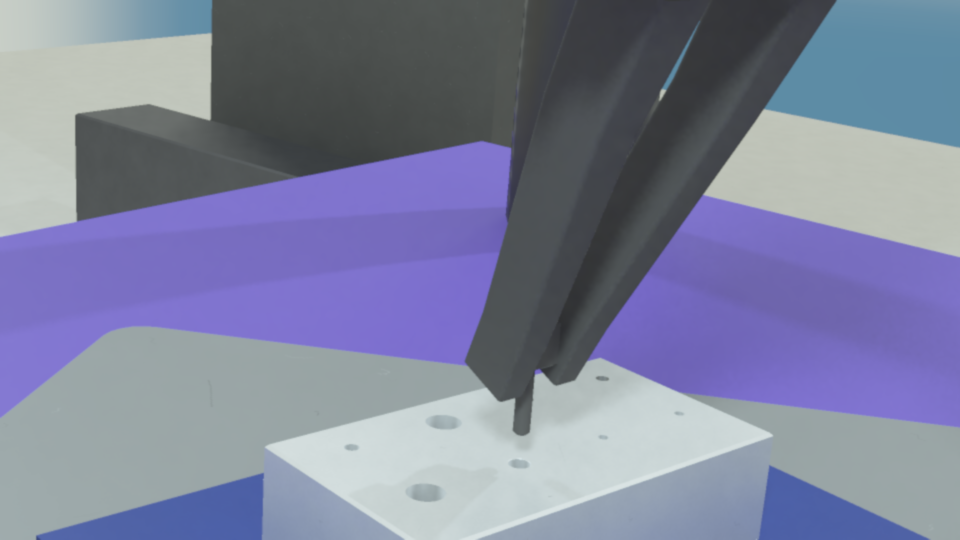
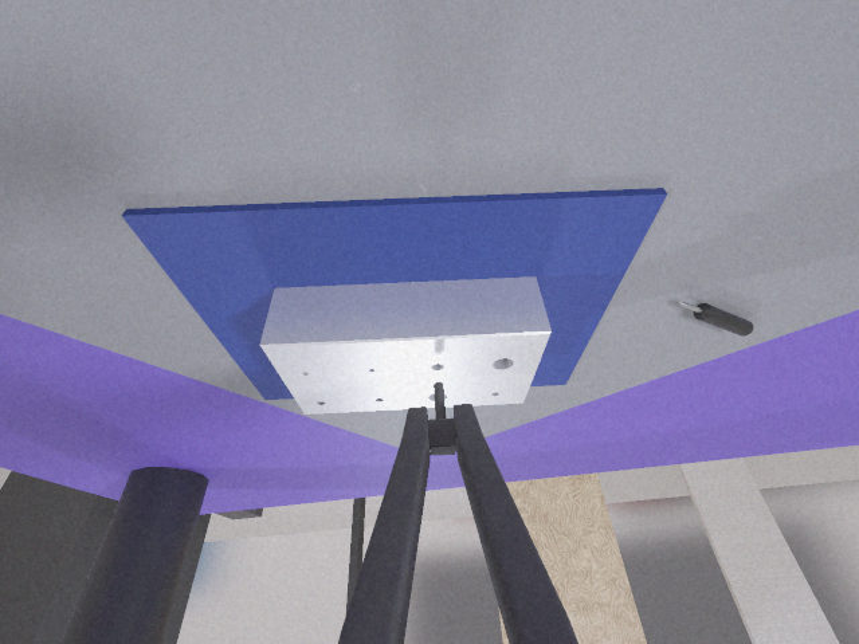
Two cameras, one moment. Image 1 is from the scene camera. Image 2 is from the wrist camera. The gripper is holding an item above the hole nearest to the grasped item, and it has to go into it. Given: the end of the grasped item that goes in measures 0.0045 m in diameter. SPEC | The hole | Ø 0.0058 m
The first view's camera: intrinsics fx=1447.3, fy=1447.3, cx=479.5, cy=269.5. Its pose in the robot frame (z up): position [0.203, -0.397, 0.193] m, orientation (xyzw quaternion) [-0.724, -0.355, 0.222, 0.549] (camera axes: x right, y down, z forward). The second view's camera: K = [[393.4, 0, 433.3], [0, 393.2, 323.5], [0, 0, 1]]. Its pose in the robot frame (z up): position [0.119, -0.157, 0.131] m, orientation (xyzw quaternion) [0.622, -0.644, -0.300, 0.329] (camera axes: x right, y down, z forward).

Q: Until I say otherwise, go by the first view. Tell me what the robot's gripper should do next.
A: It's lined up and straight, so guide it straight in.
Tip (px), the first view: (521, 433)
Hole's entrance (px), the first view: (519, 463)
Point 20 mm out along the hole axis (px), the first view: (525, 390)
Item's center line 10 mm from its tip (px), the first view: (524, 396)
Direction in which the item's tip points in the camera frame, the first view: [-0.07, 0.95, 0.30]
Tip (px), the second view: (438, 383)
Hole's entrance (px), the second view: (437, 367)
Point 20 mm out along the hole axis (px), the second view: (440, 407)
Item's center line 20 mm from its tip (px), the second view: (441, 425)
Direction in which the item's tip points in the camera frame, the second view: [-0.05, -0.79, 0.60]
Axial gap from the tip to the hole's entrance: 8.2 mm
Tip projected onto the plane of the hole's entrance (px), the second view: (437, 367)
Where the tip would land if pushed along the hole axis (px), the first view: (518, 463)
